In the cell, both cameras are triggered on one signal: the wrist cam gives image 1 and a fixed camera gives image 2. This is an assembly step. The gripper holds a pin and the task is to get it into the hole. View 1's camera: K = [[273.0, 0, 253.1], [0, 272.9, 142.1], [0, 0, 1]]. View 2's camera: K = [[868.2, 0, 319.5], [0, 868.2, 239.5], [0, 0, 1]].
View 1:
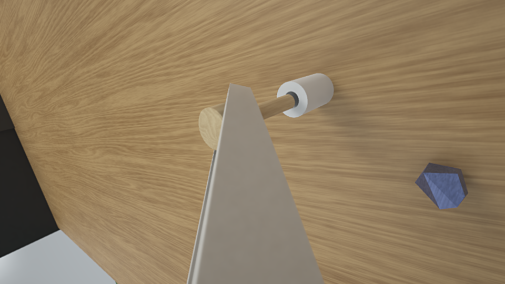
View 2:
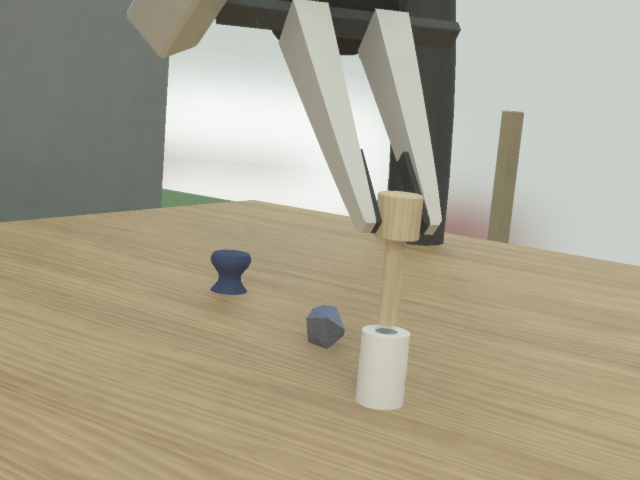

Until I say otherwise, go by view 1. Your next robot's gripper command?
It's lined up and straight, so slide it straight in.
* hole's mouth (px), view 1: [291, 99]
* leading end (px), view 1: [288, 101]
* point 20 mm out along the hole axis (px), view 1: [265, 109]
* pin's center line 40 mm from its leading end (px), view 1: [226, 124]
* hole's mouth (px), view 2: [386, 331]
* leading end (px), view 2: [387, 323]
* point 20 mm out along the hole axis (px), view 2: [391, 277]
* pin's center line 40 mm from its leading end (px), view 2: [398, 214]
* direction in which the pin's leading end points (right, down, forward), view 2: [-0.09, 0.98, 0.17]
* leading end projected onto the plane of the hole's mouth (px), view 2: [386, 331]
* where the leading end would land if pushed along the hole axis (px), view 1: [291, 100]
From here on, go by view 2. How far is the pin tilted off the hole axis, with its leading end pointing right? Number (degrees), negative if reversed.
0
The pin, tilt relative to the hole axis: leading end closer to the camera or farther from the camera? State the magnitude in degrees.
0 degrees
